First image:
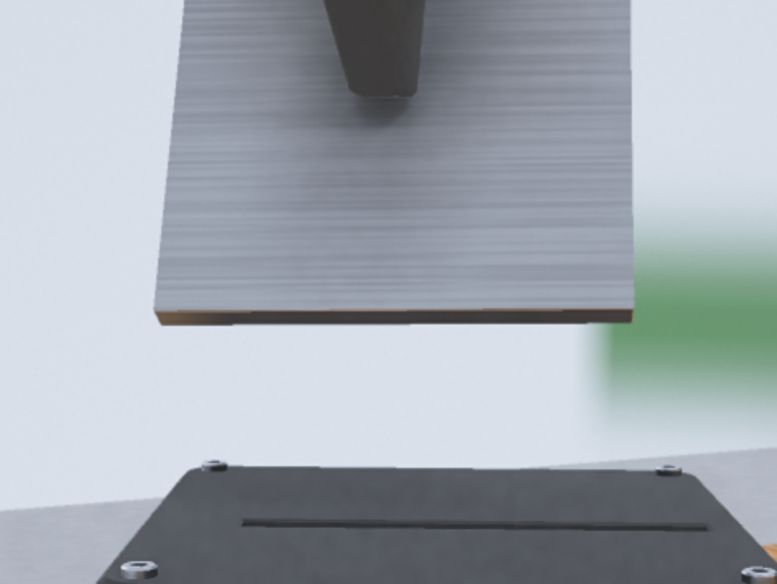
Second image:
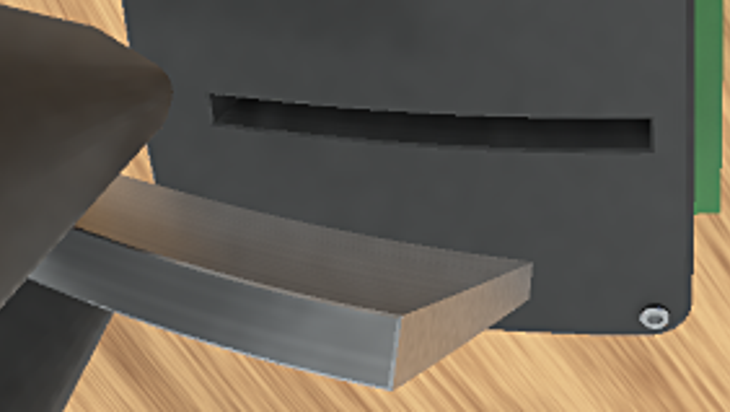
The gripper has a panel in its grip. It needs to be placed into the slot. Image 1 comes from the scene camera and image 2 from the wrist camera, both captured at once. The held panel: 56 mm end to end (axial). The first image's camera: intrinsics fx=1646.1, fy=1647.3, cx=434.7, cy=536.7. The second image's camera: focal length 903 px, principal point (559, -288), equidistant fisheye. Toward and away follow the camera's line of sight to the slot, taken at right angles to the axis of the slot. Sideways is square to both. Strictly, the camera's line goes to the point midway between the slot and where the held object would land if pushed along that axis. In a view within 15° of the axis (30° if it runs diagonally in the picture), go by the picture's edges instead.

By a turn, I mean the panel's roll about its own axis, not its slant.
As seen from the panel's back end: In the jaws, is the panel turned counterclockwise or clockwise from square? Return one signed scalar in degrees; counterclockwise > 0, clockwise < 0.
23

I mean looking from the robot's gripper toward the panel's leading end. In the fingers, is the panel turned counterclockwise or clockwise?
Counterclockwise

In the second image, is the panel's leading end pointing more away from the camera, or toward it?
Away
